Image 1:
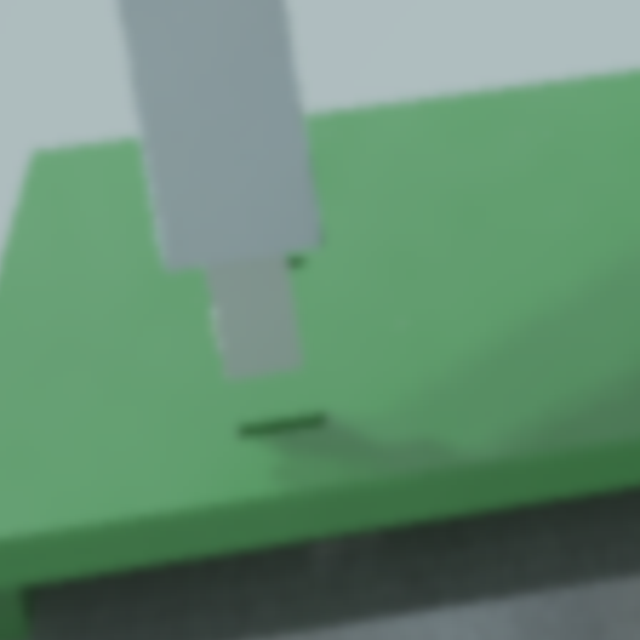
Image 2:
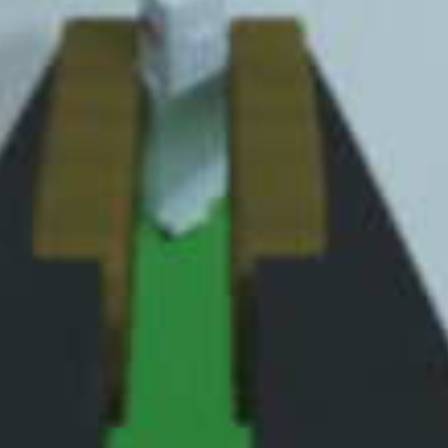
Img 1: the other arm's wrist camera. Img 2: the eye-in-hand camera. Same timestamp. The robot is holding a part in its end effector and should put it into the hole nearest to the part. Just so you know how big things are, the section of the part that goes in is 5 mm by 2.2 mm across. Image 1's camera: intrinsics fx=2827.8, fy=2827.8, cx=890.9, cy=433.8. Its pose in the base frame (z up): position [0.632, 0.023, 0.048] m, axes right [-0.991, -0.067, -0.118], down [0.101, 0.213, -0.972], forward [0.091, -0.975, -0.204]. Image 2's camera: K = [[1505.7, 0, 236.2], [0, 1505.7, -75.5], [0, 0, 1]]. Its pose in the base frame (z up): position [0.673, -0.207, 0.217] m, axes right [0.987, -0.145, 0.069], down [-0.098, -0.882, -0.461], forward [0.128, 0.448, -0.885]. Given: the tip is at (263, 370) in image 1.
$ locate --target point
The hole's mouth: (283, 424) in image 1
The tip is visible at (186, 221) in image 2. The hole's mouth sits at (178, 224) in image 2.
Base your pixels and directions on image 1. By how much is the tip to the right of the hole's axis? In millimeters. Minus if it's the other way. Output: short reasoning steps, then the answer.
Tip at (263, 370), hole at (283, 424)
Gap along the axis ≈ 3.4 mm
Pushed straight in, it lands at (271, 420)
Its miss has a component of 10.5 px left
Scale that way ≈ 15.95 px/mm
Offset = 10.5 / 15.95 = 0.7 mm
So: -0.7
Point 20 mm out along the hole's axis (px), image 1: (231, 118)
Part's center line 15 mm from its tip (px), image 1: (224, 141)
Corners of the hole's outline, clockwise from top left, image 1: (238, 425), (326, 411), (328, 424), (238, 438)
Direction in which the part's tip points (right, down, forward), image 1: [0.09, 0.95, 0.31]
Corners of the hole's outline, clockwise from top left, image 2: (155, 224), (193, 207), (201, 225), (163, 242)
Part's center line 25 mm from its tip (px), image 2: (185, 141)
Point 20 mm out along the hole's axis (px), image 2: (176, 163)
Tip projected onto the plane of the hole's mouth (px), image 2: (187, 231)
